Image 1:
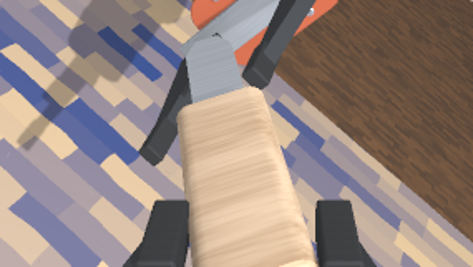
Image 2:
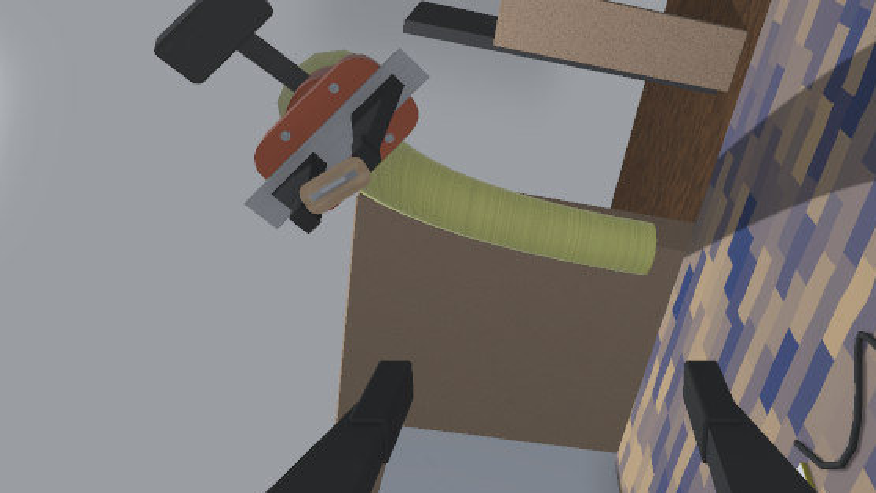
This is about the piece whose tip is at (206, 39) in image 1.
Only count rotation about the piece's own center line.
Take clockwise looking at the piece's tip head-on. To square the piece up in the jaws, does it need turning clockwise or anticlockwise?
anticlockwise

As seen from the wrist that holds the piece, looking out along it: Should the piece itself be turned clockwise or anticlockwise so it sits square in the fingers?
clockwise

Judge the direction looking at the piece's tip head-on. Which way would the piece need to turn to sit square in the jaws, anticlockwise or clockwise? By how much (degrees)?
anticlockwise, 14°
